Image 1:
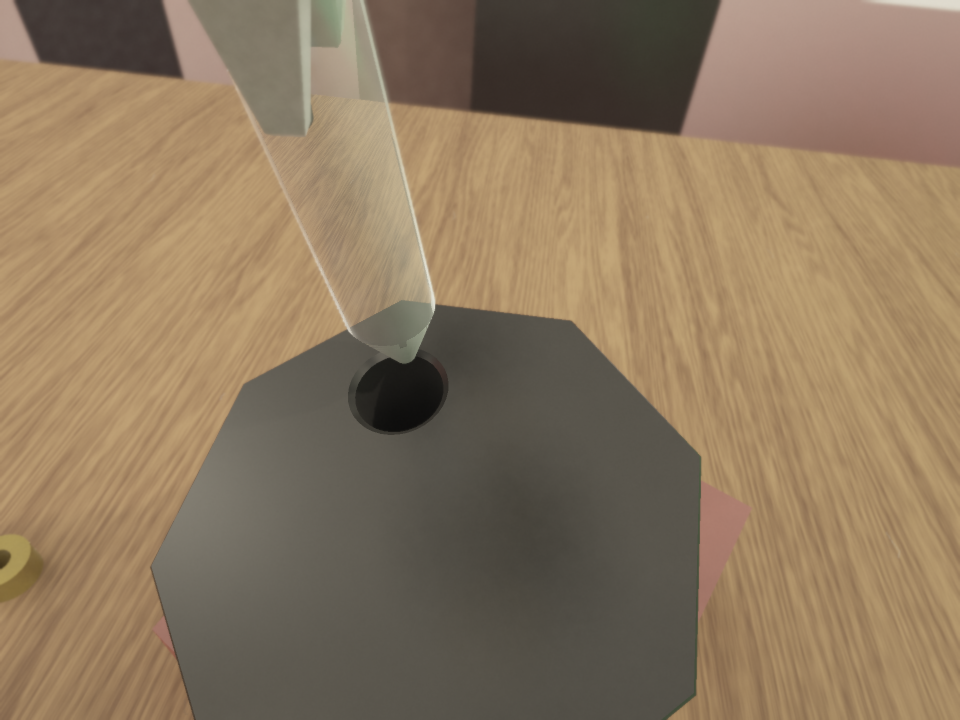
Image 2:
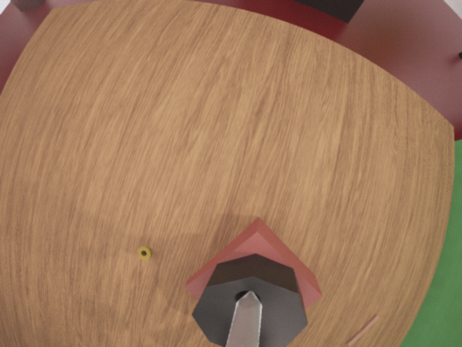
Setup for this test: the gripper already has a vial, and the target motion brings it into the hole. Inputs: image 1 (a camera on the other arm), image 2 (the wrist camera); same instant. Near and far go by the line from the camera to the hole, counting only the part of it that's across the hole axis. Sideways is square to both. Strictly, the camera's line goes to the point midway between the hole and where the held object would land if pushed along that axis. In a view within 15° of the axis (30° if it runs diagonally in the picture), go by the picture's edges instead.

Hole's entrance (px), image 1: (398, 388)
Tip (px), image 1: (405, 354)
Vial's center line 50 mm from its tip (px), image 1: (347, 186)
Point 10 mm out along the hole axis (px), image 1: (388, 365)
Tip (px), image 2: (250, 293)
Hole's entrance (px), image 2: (247, 300)
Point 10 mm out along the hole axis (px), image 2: (246, 307)
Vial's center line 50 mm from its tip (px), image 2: (244, 336)
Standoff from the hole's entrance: 0 mm
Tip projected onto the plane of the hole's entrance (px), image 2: (250, 293)
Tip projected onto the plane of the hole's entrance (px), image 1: (405, 355)

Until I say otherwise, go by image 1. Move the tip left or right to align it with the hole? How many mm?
Left, 4 mm

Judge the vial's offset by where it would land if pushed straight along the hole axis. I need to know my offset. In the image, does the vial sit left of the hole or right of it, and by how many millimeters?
Right of it, 4 mm

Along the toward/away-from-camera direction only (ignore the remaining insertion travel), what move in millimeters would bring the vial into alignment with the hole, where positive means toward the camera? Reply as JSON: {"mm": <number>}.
{"mm": 8}

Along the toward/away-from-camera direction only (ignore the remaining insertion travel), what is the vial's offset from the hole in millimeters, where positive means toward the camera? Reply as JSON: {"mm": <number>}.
{"mm": -8}

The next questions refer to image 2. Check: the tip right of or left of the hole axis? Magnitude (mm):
Right, 2 mm

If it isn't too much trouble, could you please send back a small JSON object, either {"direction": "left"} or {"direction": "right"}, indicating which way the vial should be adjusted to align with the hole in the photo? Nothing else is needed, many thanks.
{"direction": "left"}
